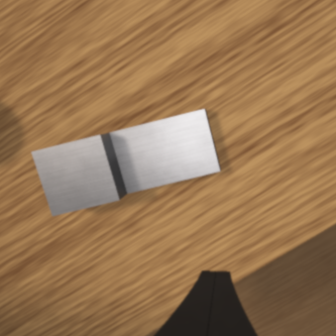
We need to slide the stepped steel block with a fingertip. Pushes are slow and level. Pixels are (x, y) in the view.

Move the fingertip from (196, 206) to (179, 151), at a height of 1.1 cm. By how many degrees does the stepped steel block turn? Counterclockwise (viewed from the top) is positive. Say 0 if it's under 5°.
18

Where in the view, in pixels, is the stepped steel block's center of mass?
(115, 164)

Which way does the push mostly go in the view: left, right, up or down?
up
